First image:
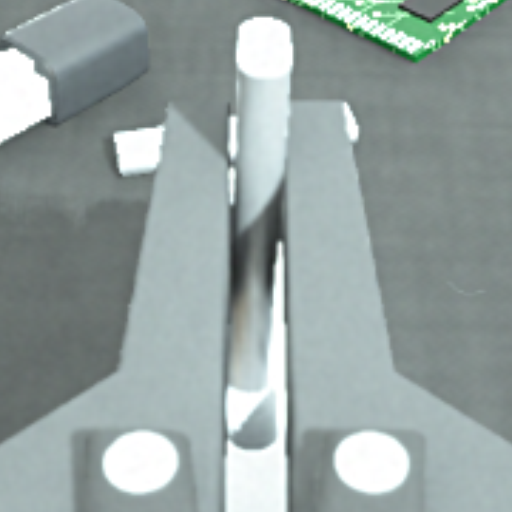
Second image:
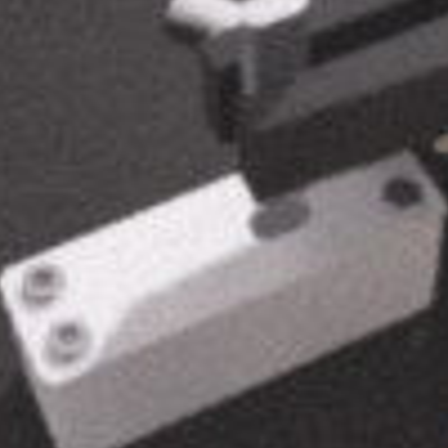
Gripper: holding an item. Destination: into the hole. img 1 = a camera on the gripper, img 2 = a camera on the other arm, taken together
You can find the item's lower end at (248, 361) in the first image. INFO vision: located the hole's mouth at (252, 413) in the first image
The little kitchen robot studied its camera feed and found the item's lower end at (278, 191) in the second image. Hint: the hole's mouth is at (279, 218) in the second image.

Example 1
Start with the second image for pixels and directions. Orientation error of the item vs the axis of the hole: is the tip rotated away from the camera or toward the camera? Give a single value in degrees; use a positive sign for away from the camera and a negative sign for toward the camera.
-1.3
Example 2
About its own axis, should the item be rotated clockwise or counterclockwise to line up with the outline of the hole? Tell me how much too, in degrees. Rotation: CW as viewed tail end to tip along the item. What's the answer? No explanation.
0.0°
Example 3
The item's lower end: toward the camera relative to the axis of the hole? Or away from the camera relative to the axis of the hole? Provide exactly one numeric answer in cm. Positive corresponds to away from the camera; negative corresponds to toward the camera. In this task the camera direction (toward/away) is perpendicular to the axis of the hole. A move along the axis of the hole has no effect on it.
-0.06
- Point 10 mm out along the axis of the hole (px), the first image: (253, 347)
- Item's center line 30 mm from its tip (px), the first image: (260, 126)
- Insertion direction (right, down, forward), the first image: [-0.01, 0.77, 0.64]
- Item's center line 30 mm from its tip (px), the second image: (274, 50)
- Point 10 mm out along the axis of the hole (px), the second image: (279, 178)
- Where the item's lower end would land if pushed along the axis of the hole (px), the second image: (279, 221)
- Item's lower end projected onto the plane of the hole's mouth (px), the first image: (248, 411)
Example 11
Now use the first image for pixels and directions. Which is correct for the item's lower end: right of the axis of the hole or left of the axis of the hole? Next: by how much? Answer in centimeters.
Left, 0.05 cm
